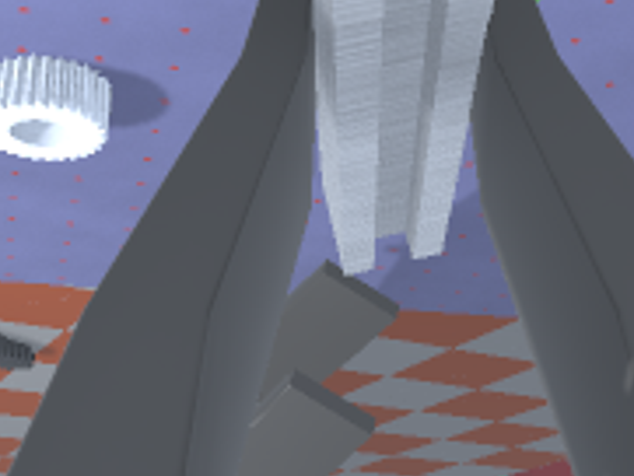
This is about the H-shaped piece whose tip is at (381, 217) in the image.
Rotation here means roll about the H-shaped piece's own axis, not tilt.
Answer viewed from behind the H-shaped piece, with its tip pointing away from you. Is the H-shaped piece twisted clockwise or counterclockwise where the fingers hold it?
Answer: Counterclockwise
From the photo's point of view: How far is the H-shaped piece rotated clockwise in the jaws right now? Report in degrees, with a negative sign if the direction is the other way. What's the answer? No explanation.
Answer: -14
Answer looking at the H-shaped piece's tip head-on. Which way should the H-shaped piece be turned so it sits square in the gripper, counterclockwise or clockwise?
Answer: Counterclockwise
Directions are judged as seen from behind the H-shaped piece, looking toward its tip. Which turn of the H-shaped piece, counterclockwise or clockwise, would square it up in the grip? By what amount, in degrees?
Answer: Clockwise, 14°
